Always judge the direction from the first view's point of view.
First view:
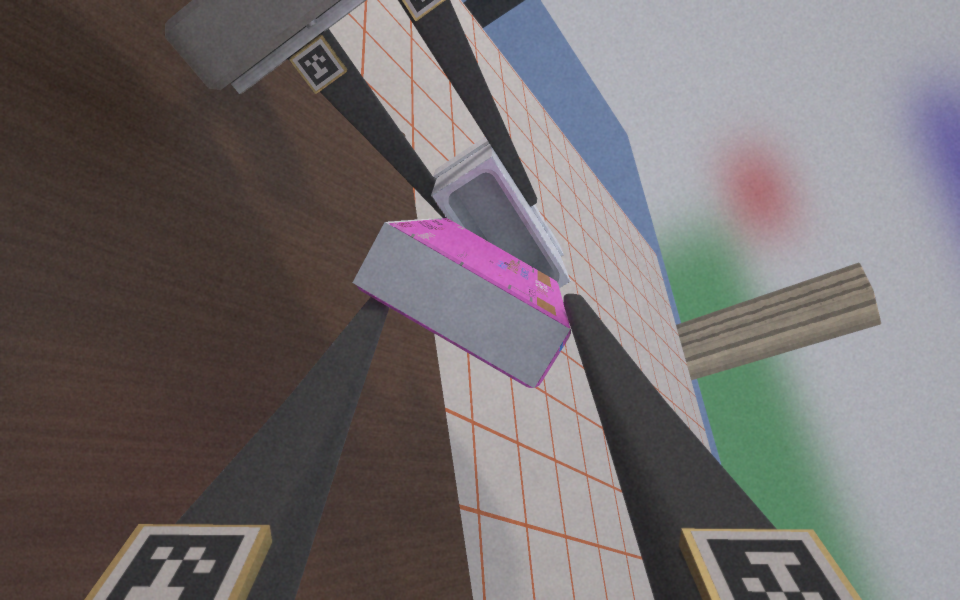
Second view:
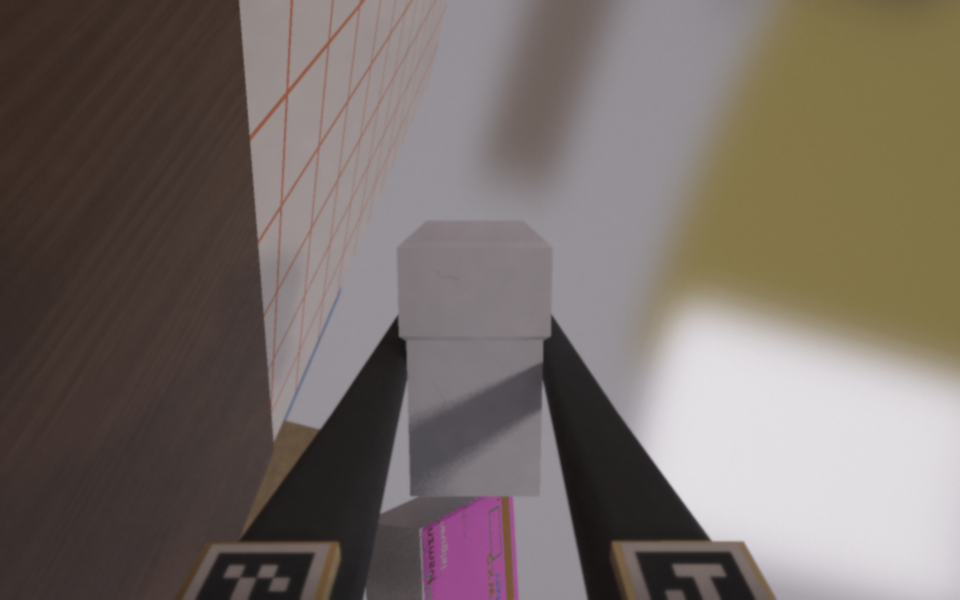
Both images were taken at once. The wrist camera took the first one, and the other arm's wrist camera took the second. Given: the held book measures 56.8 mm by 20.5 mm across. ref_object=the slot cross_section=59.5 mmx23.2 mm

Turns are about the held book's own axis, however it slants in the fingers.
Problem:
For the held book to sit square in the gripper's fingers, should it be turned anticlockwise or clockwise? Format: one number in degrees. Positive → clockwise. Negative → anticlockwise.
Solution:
-29

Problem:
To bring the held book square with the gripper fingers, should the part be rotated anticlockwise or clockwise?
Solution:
anticlockwise
